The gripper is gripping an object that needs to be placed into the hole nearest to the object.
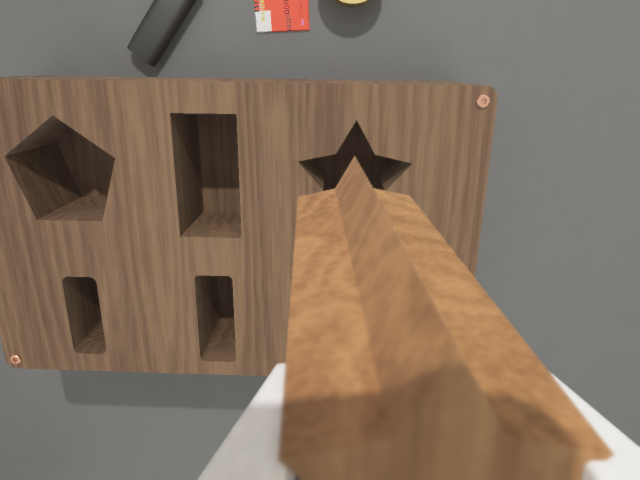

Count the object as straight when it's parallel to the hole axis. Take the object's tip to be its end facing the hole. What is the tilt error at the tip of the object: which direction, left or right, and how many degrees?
Left, 3°
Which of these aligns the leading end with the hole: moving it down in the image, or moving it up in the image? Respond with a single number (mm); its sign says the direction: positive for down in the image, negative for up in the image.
-2
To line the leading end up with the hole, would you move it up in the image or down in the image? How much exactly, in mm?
Up, 2 mm
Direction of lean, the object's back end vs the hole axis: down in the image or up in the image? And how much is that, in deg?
0 deg
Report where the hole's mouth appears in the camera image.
(354, 180)
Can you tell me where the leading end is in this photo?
(353, 213)
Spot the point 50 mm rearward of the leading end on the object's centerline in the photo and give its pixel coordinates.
(372, 274)
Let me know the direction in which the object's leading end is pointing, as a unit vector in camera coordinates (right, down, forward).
[-0.02, -0.33, 0.94]
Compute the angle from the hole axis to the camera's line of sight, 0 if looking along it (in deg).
13 deg
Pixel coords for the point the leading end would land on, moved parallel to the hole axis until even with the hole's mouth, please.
(350, 186)
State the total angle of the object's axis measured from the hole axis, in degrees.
3 deg
